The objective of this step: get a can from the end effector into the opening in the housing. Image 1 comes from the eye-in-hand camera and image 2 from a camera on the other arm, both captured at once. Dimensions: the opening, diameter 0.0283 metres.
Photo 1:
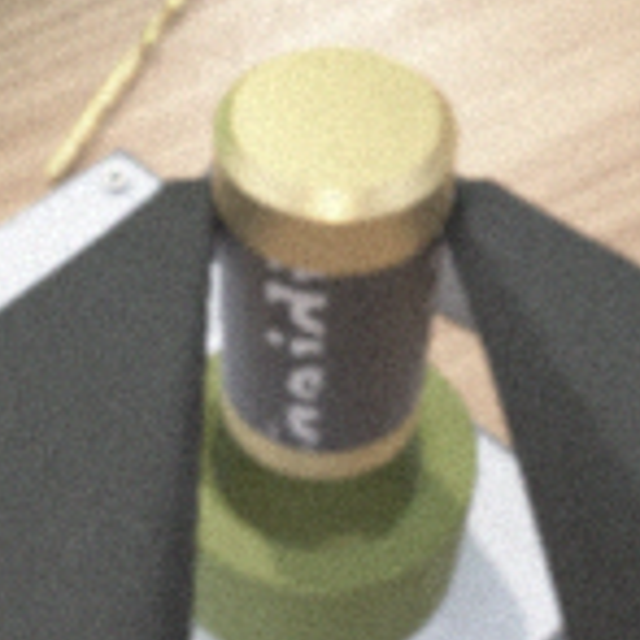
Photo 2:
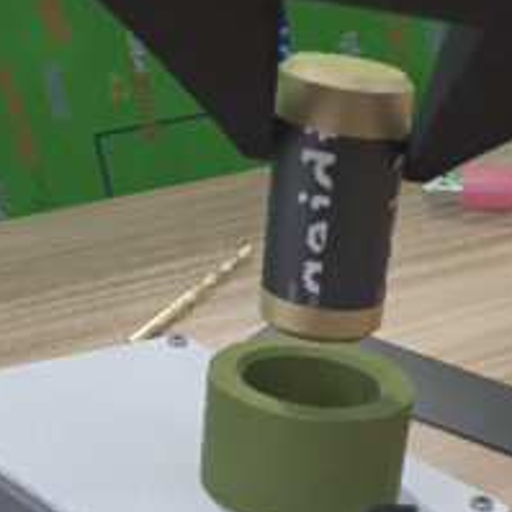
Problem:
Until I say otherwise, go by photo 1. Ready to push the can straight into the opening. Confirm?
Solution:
Yes. It's lined up and straight, so slide it straight in.
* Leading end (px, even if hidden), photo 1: (321, 403)
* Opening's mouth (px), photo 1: (317, 447)
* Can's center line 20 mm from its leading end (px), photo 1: (327, 303)
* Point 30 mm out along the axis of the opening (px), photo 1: (326, 304)
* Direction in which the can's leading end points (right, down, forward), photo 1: [0.02, 0.68, 0.73]
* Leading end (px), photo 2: (319, 324)
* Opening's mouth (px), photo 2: (313, 375)
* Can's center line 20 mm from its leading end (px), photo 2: (330, 226)
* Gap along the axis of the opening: 11 mm
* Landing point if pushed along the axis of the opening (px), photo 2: (313, 377)
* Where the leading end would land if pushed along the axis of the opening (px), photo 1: (318, 453)
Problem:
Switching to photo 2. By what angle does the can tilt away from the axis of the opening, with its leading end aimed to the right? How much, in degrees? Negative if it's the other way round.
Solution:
0.2
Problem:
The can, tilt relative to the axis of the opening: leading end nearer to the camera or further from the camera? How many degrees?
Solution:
0.1 deg nearer
